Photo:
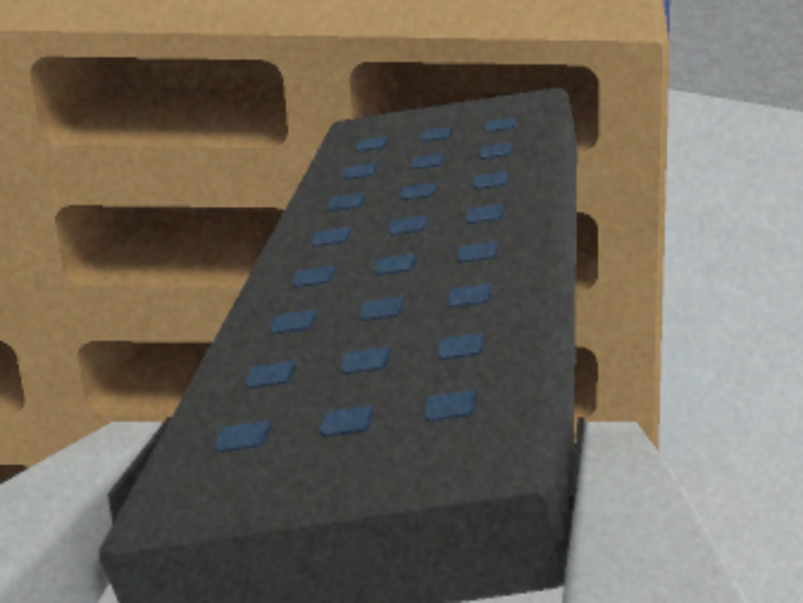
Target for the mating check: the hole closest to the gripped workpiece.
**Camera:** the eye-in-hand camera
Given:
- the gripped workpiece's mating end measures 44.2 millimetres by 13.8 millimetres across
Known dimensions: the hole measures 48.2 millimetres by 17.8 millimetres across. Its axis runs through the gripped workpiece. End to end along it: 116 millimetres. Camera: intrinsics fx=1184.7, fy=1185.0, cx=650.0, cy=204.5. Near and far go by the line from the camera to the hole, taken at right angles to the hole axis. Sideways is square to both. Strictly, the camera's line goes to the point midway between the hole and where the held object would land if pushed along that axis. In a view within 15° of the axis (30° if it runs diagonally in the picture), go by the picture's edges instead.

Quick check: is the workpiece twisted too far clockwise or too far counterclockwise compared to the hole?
counterclockwise

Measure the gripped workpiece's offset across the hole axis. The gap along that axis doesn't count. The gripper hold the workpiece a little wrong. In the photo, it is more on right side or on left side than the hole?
Left side

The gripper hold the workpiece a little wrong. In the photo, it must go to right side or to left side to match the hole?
Right side

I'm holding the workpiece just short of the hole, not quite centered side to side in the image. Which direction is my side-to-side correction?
Rightward.

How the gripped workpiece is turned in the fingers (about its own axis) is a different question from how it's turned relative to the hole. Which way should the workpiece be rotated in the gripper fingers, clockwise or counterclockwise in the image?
Clockwise

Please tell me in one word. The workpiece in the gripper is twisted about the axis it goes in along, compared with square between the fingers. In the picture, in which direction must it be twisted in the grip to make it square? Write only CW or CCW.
CW

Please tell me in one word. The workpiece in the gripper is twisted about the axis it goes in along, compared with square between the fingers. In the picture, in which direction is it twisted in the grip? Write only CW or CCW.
CCW

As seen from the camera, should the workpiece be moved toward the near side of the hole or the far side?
near

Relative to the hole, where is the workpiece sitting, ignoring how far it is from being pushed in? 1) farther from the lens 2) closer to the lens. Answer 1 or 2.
1

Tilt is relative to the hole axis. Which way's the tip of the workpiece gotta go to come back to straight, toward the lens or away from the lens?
Away

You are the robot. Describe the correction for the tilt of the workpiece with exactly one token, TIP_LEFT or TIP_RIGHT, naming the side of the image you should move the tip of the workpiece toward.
TIP_RIGHT
